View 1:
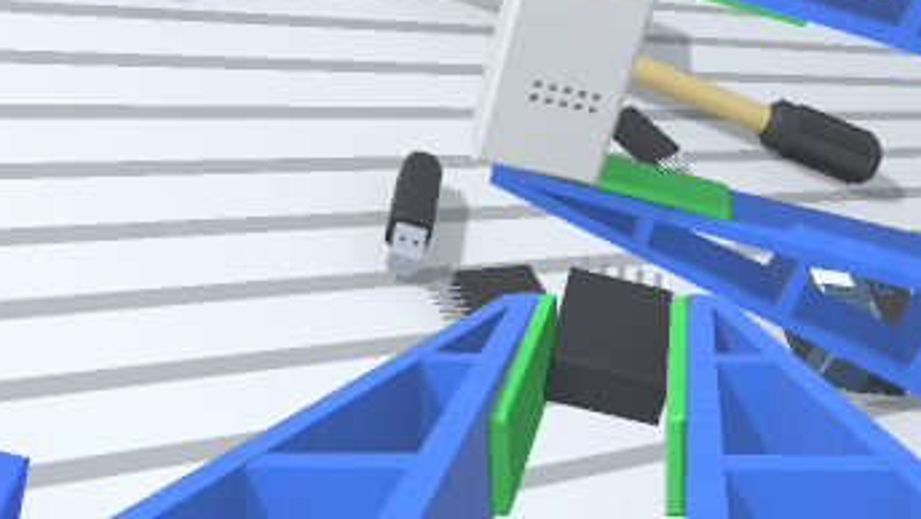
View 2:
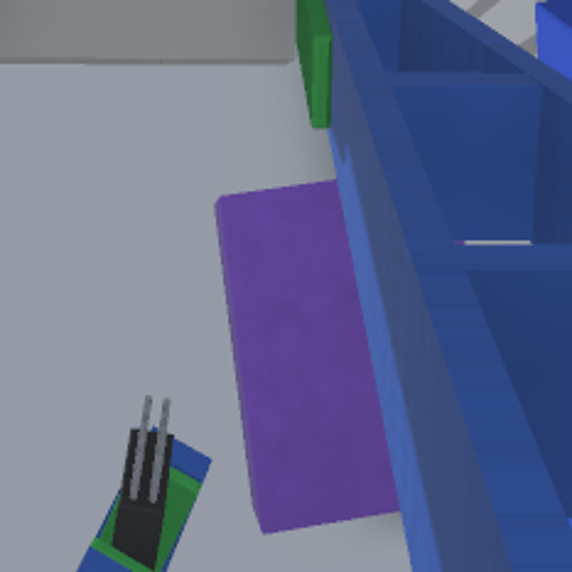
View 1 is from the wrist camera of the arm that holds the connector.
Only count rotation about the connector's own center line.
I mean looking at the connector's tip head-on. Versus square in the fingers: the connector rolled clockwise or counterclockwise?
counterclockwise
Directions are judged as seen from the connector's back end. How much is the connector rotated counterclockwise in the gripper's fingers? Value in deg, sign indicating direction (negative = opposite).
-15
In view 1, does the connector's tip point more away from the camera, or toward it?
away
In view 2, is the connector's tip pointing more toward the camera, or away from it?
toward
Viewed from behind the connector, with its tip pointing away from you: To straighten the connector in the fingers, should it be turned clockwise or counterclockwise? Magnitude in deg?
15° counterclockwise
